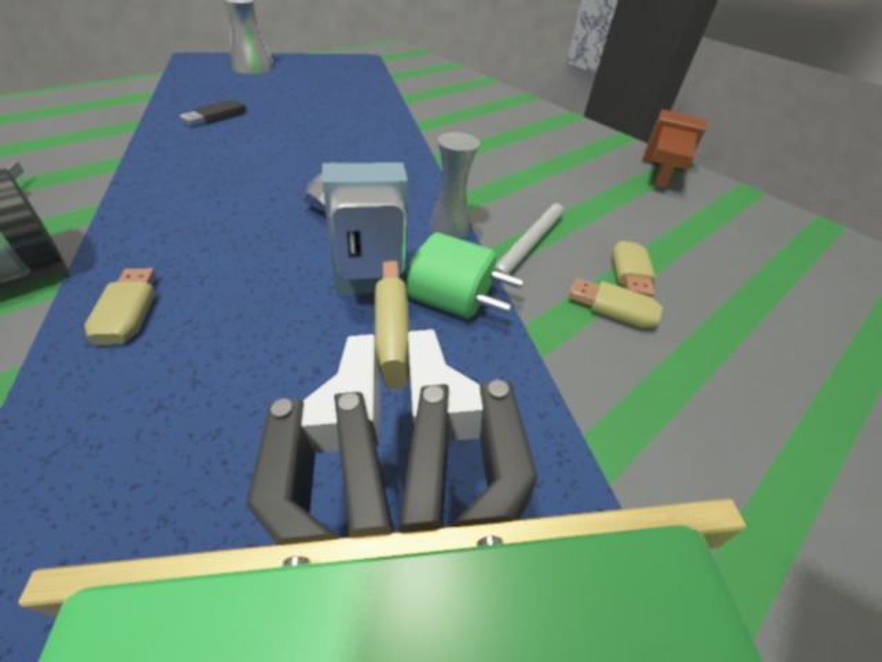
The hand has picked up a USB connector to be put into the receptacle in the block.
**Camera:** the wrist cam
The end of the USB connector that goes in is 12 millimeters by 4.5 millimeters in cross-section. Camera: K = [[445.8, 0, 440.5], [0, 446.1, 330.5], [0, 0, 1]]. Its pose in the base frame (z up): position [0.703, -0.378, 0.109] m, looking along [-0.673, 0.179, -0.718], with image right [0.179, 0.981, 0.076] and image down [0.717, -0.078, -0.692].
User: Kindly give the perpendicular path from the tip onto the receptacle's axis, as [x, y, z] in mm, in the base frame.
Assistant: [0.0, -11.3, -11.5]

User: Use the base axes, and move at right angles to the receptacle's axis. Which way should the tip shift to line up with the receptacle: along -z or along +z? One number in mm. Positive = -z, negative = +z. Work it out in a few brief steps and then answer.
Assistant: Move right ≈ -12.0 mm, along [0.00, 1.00, 0.06]
Move farther from the camera ≈ 10.8 mm, along [0.00, 0.06, -1.00]
z: -12.0 × 0.06 + 10.8 × -1.0 = -11.5 mm
Final answer: 11.5

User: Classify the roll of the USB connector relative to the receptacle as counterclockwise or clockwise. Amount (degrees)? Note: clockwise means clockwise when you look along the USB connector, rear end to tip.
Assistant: Counterclockwise, 6°

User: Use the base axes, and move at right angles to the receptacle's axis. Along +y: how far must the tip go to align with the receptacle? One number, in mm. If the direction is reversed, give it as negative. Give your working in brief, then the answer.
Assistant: Move right ≈ -12.0 mm, along [0.00, 1.00, 0.06]
Move farther from the camera ≈ 10.8 mm, along [0.00, 0.06, -1.00]
y: -12.0 × 1.0 + 10.8 × 0.06 = -11.4 mm
Final answer: -11.4

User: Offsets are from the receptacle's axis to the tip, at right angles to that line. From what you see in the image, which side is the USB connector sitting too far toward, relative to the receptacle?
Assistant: The right

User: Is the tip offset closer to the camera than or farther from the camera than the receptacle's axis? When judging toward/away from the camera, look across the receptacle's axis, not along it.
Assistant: Closer

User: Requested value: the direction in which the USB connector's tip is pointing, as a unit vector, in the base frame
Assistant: [-1.00, 0.09, 0.00]

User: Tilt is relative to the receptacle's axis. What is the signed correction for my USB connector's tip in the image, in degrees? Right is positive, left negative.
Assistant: -5°

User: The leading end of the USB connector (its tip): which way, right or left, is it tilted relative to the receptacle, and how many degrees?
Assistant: Right, 5°
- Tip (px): (392, 275)
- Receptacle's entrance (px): (354, 244)
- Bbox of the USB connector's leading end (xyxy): [383, 260, 400, 289]
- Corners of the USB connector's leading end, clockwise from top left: (383, 261), (397, 260), (400, 288), (387, 289)
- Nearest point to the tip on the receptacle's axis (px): (359, 303)
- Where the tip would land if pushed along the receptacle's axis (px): (382, 218)
